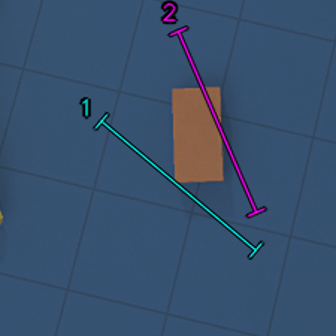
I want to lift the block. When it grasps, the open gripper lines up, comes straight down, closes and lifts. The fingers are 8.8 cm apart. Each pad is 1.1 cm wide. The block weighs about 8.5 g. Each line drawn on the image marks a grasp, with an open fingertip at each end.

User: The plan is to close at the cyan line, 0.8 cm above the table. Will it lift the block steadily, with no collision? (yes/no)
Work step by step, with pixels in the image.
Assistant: Open fingertips: [101, 121] and [255, 250]
Way in: clear.
The fingers overlap it by 0.3 cm from their tips.
They meet a corner or a slope.
That's too steep for friction to hold.
Answer: no
